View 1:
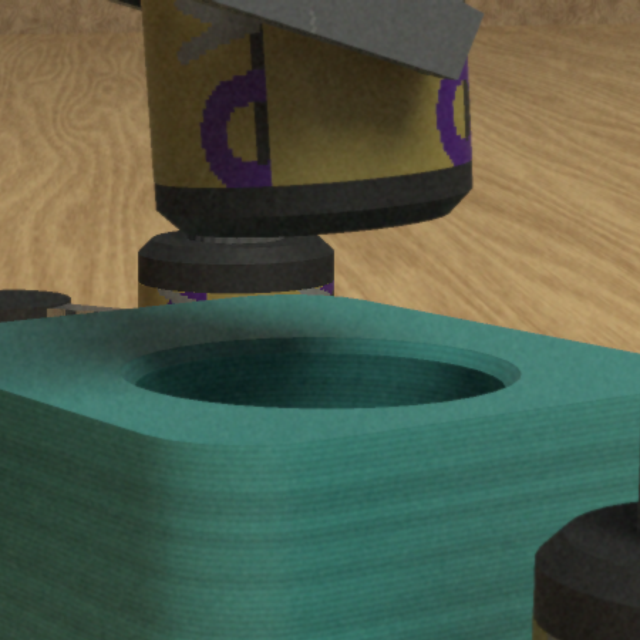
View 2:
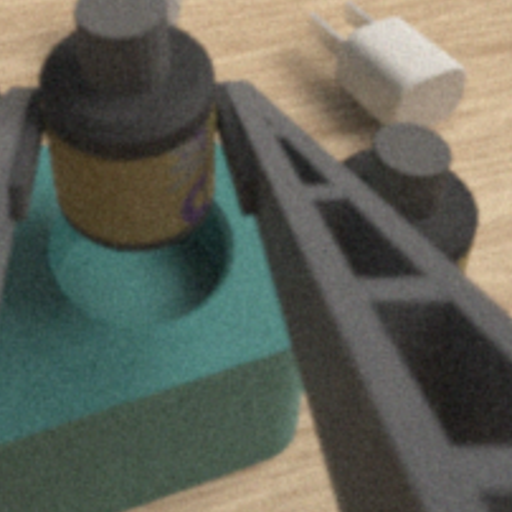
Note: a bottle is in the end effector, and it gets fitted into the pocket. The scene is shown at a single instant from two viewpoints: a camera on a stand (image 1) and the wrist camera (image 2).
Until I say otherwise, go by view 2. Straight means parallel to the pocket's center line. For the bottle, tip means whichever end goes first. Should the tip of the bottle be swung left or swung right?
It should be swung left.

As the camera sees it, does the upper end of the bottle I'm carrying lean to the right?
No

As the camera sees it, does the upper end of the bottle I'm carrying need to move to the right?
Yes

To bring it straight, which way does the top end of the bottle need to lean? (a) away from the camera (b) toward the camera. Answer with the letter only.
a

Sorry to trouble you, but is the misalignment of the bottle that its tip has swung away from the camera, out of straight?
Yes

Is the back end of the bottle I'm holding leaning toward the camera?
Yes.
